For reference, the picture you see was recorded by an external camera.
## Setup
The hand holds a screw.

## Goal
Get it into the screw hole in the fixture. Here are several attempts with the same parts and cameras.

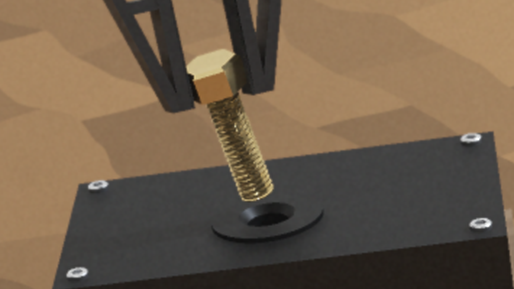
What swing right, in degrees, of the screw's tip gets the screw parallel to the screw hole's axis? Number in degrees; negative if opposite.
-10

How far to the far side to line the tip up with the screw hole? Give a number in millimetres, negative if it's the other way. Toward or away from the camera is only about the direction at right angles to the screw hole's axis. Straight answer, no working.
-1.2

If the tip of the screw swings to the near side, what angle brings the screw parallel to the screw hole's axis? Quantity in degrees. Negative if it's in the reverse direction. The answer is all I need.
2
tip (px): (257, 193)
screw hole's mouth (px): (266, 214)
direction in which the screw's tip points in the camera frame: [0.33, 0.84, 0.42]

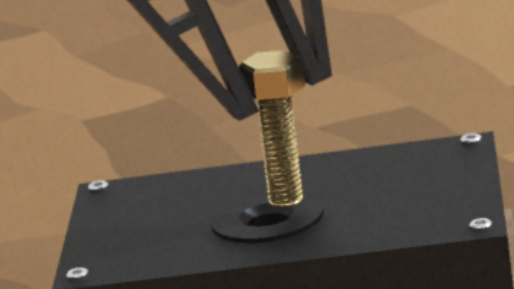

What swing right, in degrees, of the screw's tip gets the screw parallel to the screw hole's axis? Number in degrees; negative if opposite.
2

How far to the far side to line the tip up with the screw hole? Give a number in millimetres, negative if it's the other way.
-0.2

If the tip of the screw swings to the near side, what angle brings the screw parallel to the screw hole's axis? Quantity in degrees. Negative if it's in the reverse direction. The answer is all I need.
0
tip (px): (285, 200)
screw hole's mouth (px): (266, 214)
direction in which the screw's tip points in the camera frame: [0.12, 0.91, 0.41]

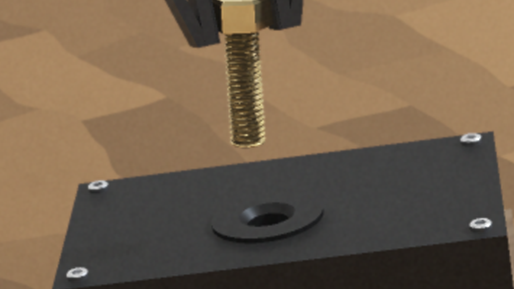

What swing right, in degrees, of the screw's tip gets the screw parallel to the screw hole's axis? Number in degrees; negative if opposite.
6

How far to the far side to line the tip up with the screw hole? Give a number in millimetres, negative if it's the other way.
3.8

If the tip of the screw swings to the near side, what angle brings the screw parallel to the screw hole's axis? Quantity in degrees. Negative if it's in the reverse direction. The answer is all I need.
-3
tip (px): (248, 142)
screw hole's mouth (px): (266, 214)
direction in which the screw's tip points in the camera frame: [0.07, 0.93, 0.37]

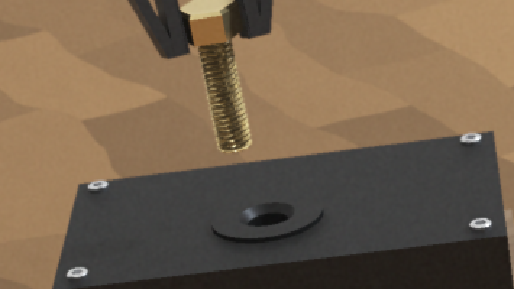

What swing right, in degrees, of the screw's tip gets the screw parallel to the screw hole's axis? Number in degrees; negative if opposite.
-2

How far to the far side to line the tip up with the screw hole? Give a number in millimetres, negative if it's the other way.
1.4

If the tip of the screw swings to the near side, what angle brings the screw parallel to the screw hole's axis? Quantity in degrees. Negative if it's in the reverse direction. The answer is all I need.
0
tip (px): (235, 146)
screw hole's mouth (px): (266, 214)
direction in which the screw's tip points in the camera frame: [0.19, 0.89, 0.42]

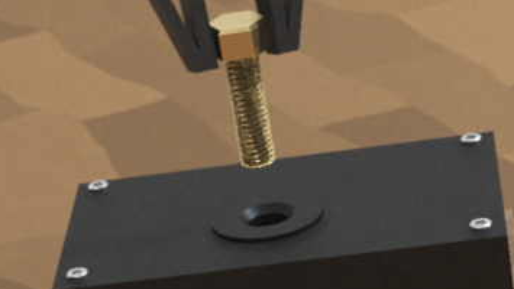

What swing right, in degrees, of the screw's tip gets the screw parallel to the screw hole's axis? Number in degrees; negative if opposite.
0

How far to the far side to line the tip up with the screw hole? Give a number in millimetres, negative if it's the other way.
0.0

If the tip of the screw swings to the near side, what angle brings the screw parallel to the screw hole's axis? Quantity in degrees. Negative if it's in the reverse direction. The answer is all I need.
0
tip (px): (258, 162)
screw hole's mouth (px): (266, 214)
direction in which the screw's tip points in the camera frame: [0.16, 0.90, 0.41]

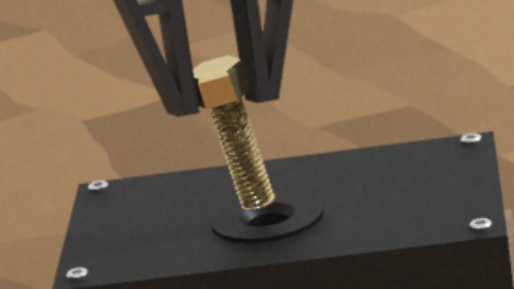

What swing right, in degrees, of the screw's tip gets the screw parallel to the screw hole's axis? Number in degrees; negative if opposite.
-8

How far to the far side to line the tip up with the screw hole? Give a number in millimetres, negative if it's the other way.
1.0

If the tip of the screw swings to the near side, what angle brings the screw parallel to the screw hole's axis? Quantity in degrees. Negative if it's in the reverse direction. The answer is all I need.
-2
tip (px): (258, 203)
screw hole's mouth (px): (266, 214)
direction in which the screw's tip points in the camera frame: [0.30, 0.87, 0.38]

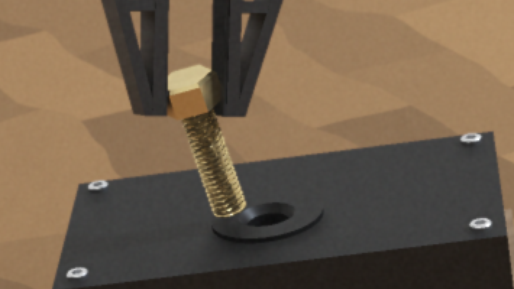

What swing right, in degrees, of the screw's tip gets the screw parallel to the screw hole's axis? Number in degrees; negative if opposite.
-9

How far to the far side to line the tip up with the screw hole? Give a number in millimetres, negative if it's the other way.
-1.2

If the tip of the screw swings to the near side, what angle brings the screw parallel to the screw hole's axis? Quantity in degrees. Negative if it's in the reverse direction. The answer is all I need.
1
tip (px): (230, 209)
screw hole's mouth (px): (266, 214)
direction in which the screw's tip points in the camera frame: [0.31, 0.85, 0.43]

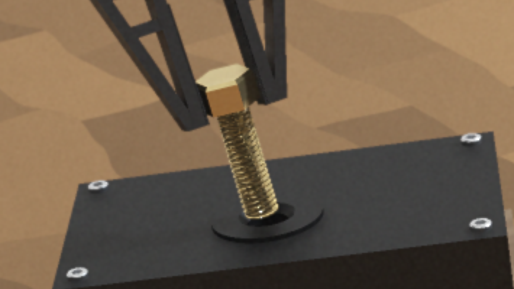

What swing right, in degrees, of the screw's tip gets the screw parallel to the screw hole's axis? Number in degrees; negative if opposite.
-7

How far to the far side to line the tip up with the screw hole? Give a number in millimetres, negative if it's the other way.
1.6

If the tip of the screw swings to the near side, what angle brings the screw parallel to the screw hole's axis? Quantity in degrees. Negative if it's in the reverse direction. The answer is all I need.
-1
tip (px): (262, 212)
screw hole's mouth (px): (266, 214)
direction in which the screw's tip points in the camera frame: [0.27, 0.88, 0.39]
